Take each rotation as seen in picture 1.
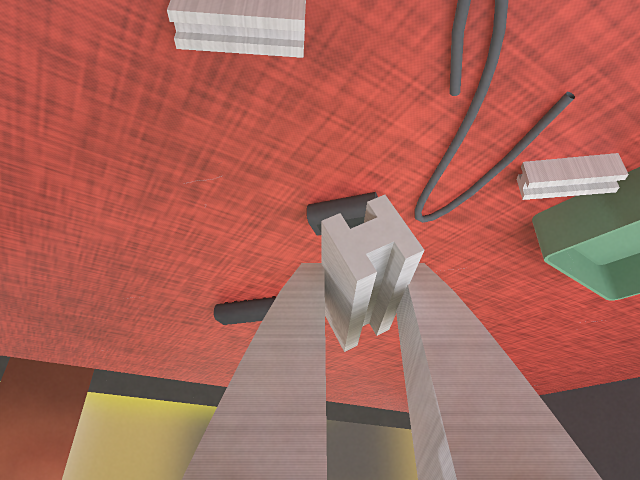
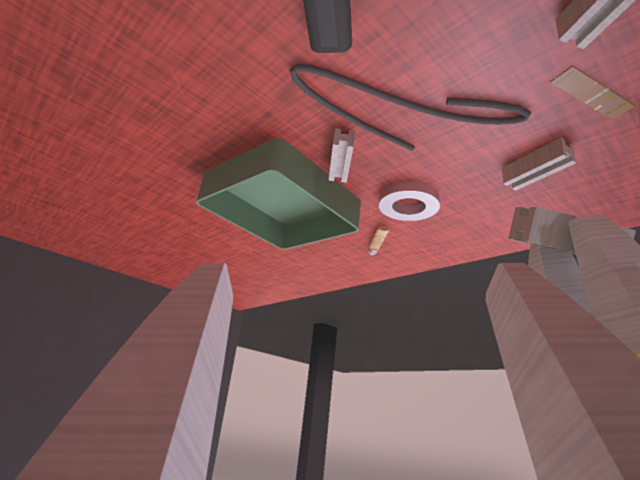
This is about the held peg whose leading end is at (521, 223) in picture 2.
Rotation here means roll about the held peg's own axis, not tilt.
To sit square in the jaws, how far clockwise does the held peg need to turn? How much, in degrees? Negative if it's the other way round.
26

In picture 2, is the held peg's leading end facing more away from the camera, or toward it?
Toward
